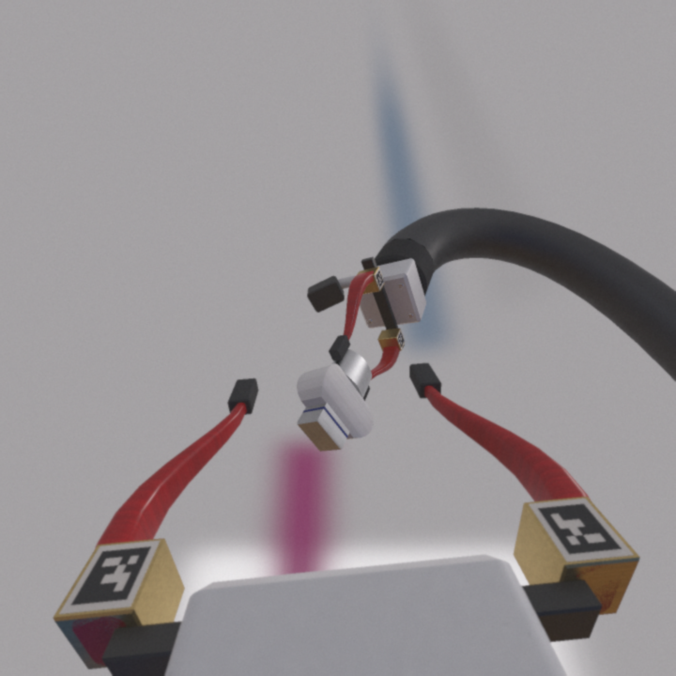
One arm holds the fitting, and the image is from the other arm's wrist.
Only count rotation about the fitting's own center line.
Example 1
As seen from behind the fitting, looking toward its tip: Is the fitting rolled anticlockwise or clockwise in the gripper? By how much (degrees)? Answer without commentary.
12 degrees clockwise

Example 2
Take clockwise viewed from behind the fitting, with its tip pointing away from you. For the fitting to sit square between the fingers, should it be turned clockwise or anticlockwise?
anticlockwise

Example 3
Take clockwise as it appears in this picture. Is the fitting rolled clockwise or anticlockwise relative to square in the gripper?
anticlockwise

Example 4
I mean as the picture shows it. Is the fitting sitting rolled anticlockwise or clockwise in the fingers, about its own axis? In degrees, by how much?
12 degrees anticlockwise
